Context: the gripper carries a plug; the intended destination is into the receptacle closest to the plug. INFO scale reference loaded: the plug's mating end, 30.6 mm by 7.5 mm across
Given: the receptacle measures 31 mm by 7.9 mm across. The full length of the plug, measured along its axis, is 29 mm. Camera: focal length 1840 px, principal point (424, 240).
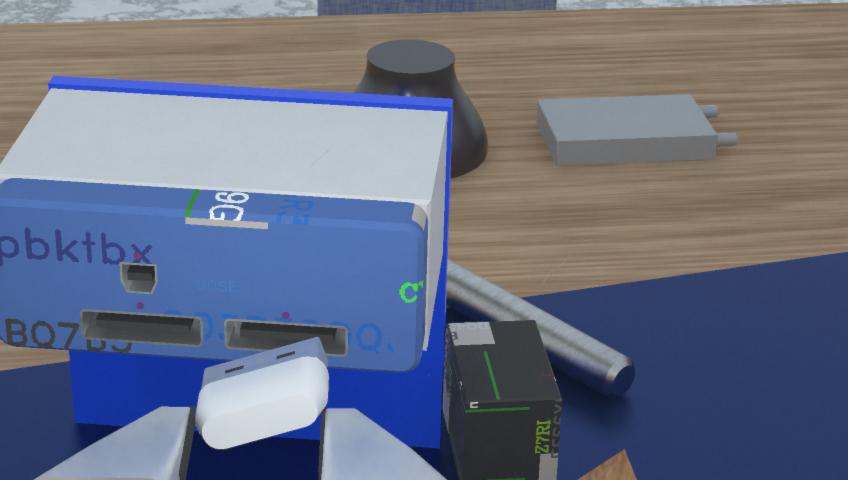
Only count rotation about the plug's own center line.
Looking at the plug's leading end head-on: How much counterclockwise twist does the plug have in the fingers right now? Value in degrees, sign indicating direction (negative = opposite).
-18
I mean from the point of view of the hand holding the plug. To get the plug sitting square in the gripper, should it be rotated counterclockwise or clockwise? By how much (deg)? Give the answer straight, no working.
clockwise, 18°
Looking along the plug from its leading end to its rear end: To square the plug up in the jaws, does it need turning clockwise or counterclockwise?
counterclockwise
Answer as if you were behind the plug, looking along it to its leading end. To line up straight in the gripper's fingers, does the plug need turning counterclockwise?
no
